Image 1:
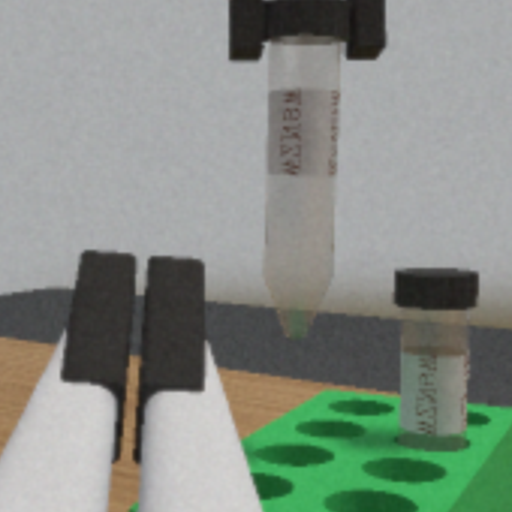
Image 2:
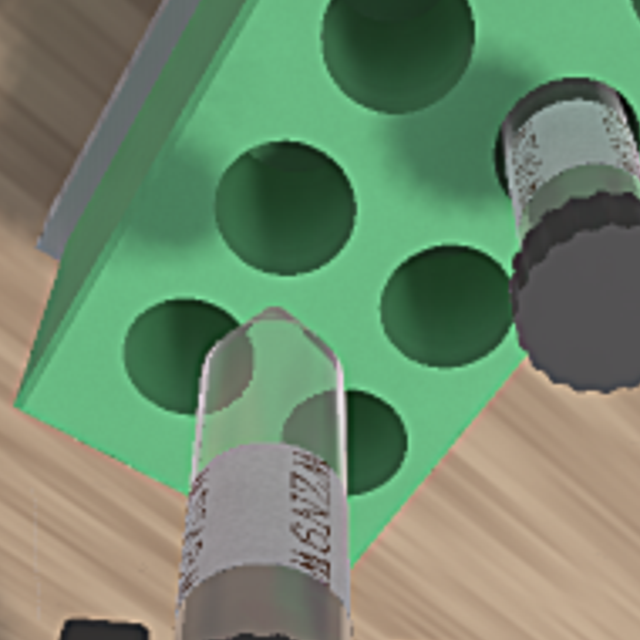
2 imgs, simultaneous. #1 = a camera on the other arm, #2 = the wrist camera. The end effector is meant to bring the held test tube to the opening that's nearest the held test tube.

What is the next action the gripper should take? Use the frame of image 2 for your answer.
It's lined up and straight, so push it straight in.
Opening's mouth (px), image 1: (294, 454)
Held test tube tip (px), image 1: (295, 337)
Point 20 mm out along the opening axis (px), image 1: (295, 386)
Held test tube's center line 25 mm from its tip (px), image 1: (298, 250)
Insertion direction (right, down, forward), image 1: [0.01, 0.99, 0.11]
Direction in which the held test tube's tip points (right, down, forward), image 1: [-0.02, 0.99, 0.12]
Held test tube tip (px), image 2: (275, 321)
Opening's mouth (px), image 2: (285, 210)
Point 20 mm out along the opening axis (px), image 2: (280, 268)
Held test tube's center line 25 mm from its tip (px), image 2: (271, 415)
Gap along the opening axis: 34.4 mm
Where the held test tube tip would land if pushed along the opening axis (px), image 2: (284, 216)
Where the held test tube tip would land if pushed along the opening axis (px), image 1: (294, 455)

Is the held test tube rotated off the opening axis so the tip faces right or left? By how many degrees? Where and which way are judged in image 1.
1 degree left
